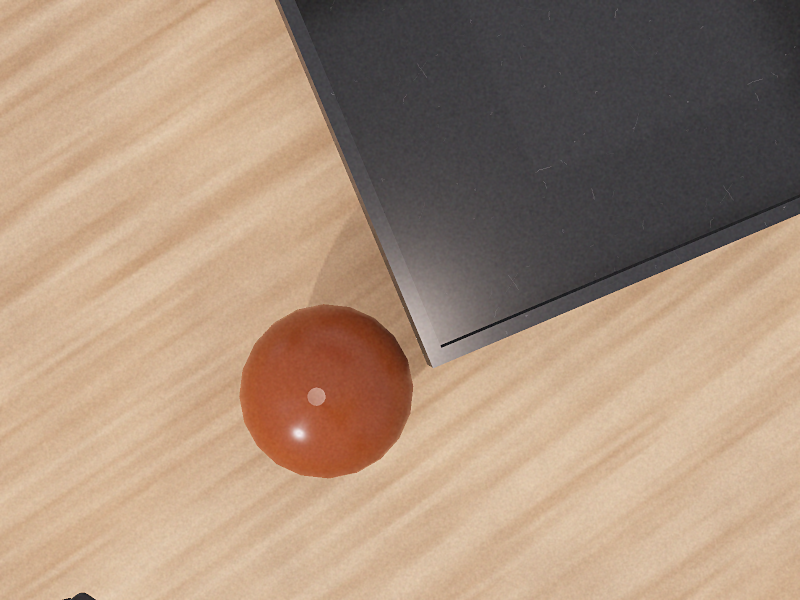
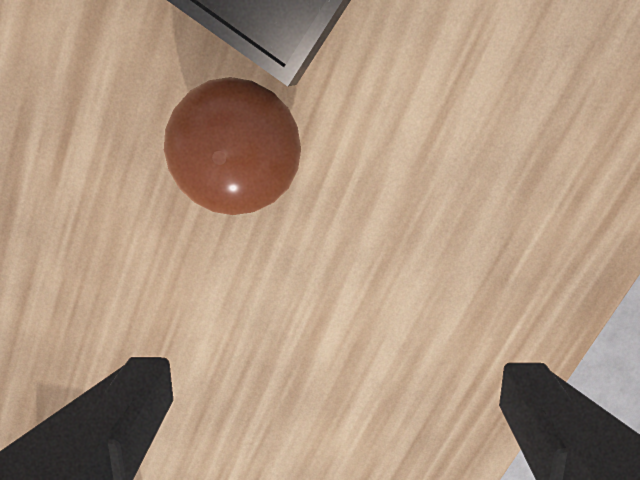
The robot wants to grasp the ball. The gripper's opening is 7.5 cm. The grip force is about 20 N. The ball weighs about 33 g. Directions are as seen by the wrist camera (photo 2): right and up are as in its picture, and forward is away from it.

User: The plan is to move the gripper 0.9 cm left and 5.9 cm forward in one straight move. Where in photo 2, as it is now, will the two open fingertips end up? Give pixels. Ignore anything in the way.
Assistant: (197, 333) and (413, 335)

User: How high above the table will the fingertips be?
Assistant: 4.6 cm

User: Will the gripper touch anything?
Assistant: No
